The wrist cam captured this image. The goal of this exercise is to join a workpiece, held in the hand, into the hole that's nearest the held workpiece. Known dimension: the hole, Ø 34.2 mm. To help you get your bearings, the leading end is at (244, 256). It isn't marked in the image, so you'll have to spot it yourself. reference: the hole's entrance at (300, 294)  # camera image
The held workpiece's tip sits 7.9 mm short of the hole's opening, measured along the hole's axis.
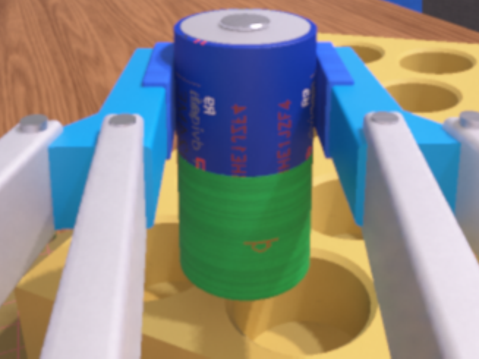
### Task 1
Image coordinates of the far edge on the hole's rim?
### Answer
(294, 251)
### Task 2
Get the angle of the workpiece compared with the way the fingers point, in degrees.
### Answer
90 deg
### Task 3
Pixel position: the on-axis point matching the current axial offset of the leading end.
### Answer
(298, 267)
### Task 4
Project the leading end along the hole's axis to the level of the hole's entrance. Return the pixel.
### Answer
(247, 283)
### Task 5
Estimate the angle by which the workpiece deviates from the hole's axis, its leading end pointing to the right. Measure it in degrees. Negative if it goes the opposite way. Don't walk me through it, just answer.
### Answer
-5
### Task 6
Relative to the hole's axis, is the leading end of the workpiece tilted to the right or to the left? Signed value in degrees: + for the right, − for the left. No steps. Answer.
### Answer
-5
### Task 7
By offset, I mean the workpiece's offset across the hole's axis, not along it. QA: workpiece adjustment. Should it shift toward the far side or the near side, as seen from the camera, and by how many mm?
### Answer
Near side, 5.4 mm
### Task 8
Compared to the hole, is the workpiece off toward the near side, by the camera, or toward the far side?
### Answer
Toward the far side, 5.4 mm.
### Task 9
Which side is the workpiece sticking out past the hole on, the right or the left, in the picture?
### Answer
left
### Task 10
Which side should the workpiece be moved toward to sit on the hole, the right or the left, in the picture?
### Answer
right
